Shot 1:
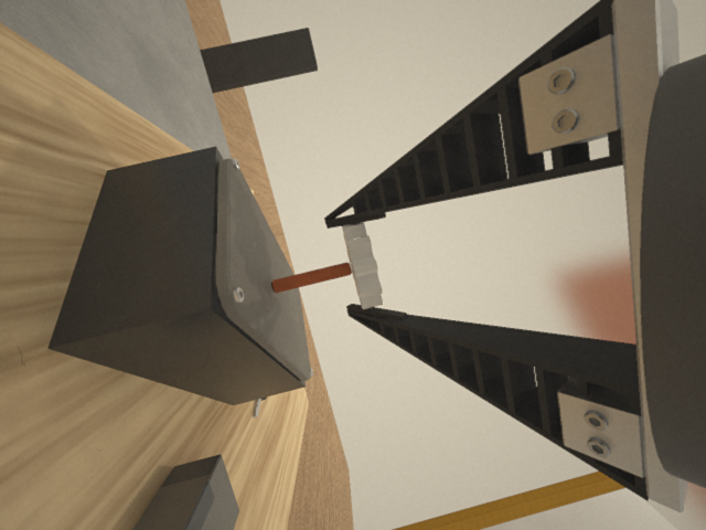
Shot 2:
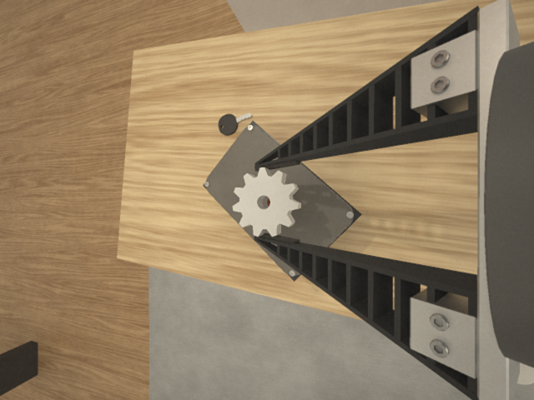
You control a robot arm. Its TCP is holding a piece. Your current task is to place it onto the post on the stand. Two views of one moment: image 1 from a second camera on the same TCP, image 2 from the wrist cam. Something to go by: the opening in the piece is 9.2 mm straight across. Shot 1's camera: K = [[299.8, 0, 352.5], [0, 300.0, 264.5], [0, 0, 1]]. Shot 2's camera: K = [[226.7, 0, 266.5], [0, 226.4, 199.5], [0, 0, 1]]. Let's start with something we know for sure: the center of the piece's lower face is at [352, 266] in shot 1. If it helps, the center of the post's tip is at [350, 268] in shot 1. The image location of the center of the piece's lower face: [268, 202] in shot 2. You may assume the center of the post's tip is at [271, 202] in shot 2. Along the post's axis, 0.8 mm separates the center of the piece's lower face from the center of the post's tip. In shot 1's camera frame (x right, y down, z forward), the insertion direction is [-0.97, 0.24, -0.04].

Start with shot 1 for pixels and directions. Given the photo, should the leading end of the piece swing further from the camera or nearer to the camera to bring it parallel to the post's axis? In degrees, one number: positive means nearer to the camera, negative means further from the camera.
0.0
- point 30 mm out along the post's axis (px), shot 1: [406, 254]
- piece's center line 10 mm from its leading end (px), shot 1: [370, 262]
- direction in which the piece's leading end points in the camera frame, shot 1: [-0.97, 0.24, -0.04]
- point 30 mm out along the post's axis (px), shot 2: [255, 202]
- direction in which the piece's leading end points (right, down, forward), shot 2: [0.33, 0.01, 0.94]
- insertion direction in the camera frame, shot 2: [0.33, 0.01, 0.94]
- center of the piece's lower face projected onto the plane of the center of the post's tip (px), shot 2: [269, 202]
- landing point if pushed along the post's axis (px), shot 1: [350, 267]
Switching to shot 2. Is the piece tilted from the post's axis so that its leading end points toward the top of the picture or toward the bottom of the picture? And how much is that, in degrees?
0.0 degrees
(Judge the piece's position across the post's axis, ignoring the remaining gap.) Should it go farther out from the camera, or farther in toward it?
Farther in toward the camera, 1.7 mm.
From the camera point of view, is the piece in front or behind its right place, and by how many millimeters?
Behind, 1.7 mm
